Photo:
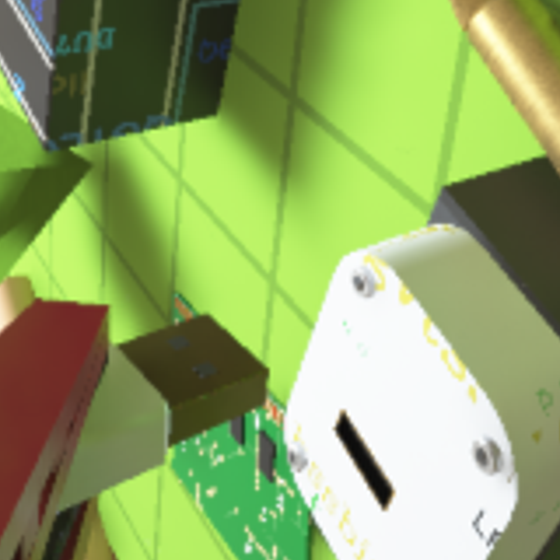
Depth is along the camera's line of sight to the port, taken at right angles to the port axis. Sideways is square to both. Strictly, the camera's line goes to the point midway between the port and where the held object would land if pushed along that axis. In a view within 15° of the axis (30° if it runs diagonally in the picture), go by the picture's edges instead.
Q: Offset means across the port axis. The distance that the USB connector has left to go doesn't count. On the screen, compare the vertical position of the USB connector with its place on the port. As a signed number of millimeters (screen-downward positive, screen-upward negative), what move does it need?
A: +16.0 mm

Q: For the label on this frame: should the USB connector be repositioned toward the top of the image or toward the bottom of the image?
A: Bottom

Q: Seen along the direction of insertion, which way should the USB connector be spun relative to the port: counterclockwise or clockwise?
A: It should be spun clockwise.

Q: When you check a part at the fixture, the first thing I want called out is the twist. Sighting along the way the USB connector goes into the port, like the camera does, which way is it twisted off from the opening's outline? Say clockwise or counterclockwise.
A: counterclockwise

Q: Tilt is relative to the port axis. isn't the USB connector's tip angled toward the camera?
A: no

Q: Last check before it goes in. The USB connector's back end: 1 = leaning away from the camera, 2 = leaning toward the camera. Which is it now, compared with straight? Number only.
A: 2

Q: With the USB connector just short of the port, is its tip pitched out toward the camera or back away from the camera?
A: Back away from the camera

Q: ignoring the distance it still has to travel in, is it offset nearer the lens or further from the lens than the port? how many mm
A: nearer the lens, 21.1 mm
